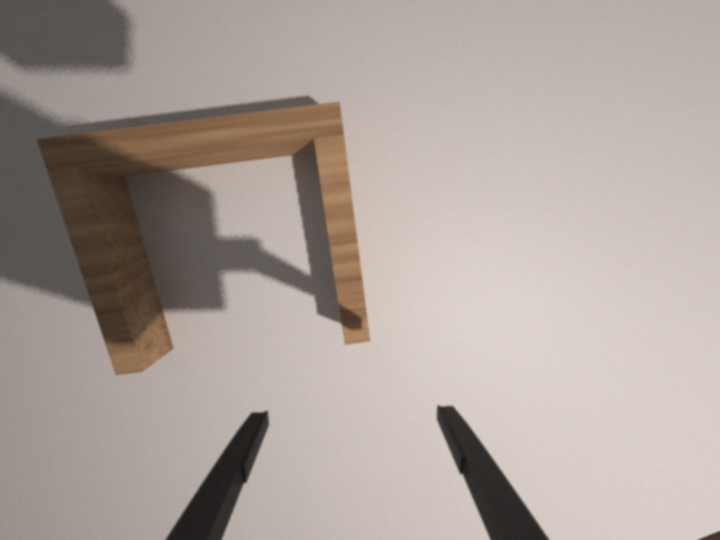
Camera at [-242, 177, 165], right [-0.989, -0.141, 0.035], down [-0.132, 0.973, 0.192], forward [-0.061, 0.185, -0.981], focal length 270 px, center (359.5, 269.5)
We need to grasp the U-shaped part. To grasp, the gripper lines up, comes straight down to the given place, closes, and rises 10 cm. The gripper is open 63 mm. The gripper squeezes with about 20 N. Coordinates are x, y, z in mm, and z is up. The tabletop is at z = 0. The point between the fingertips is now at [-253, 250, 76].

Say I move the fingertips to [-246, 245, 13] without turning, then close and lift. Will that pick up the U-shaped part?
Yes

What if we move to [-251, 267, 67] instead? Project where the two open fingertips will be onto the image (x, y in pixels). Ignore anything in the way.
[266, 439] and [417, 433]

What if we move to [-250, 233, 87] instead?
[251, 397] and [446, 391]

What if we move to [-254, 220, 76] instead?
[279, 344] and [455, 339]

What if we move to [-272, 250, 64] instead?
[322, 402] and [471, 397]

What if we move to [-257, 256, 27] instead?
[301, 364] and [414, 361]

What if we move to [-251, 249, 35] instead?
[288, 358] and [408, 355]

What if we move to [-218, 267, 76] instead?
[171, 449] and [339, 443]
